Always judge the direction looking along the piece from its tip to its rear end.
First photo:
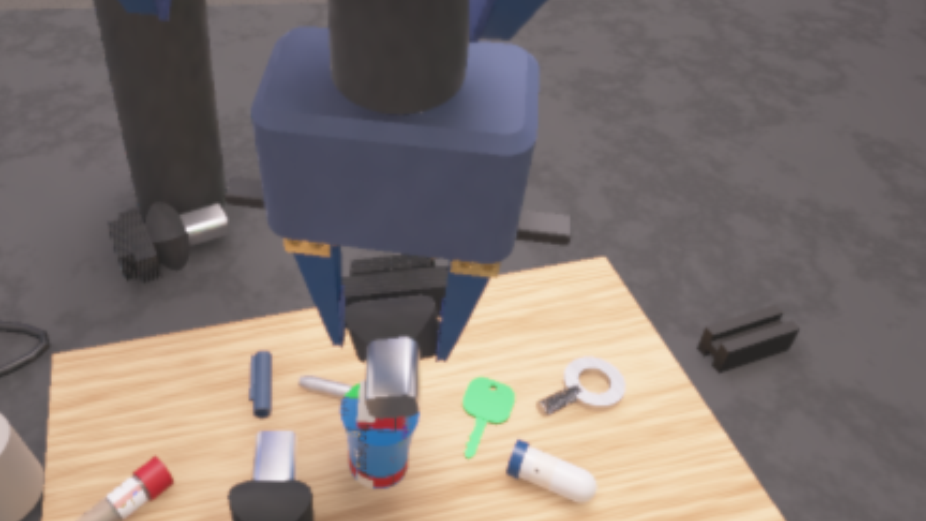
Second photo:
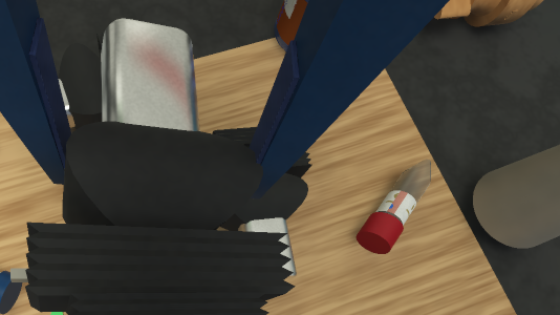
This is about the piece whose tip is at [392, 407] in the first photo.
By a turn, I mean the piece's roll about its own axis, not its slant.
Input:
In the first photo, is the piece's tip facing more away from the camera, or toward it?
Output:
toward
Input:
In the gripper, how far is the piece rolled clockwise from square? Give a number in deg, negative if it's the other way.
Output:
-13
